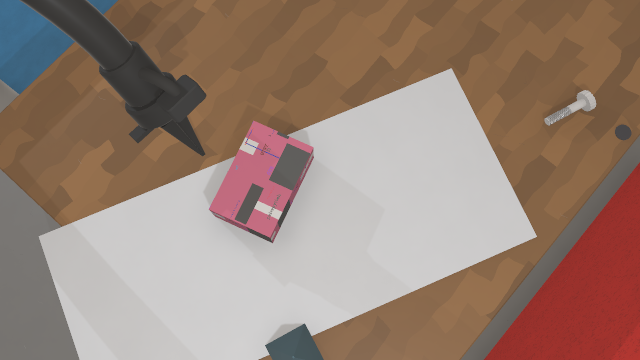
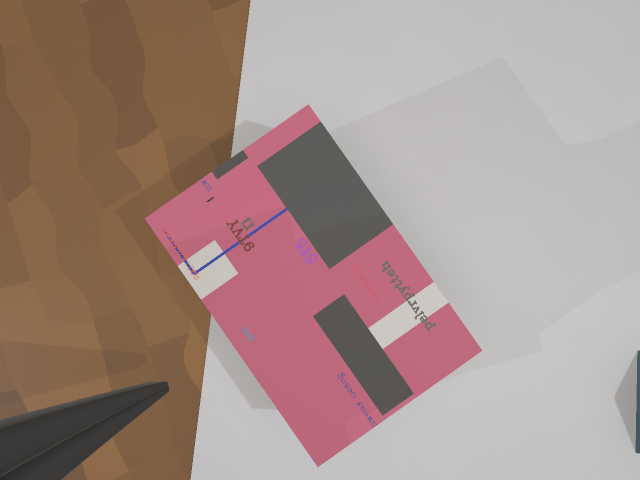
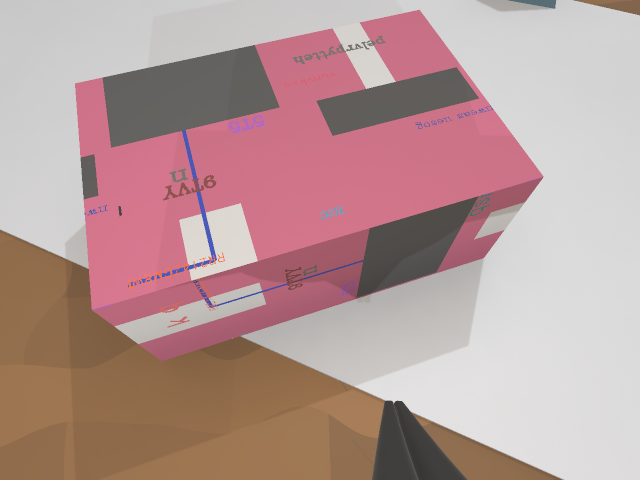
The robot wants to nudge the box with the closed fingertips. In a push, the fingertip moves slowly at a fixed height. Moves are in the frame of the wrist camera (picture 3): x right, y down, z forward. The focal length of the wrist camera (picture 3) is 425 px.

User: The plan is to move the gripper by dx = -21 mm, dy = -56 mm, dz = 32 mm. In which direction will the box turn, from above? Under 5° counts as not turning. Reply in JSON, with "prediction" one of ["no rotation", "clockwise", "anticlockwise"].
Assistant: {"prediction": "no rotation"}

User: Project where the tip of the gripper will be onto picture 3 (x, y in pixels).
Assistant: [314, 220]

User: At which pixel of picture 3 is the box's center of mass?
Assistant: [296, 177]
